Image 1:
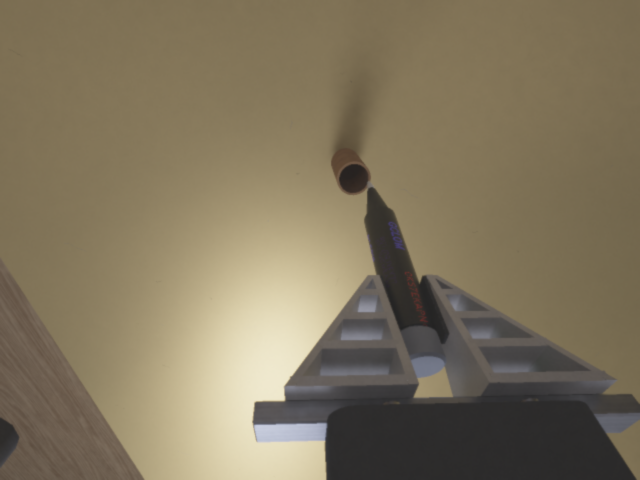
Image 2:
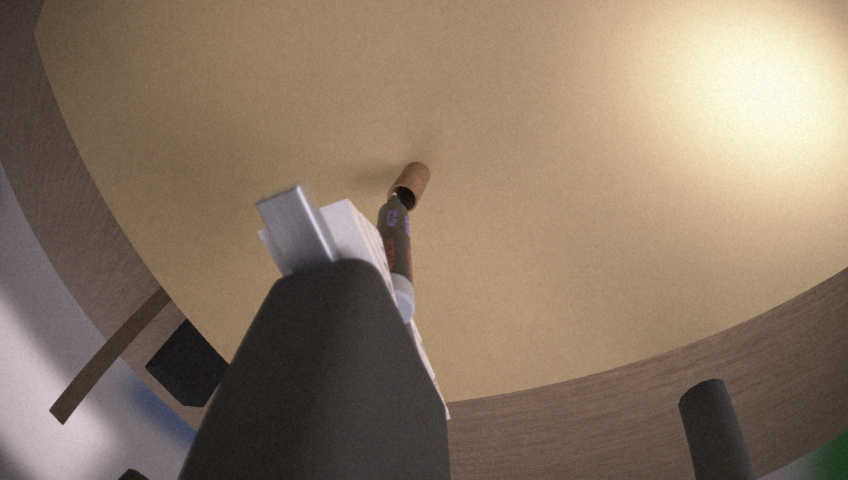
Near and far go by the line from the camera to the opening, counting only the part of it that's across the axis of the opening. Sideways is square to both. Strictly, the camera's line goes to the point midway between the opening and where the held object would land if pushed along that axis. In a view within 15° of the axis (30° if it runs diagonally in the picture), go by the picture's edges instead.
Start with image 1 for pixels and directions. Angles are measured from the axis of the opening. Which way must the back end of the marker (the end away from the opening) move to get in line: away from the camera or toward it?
Toward it
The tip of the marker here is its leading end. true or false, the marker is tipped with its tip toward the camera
true
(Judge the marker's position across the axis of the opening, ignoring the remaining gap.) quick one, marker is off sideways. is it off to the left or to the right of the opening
to the right
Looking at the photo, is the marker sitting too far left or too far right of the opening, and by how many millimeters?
Too far right, 6.3 mm
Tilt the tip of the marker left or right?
Left
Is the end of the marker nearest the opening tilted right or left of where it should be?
right
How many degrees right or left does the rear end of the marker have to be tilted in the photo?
9° right.
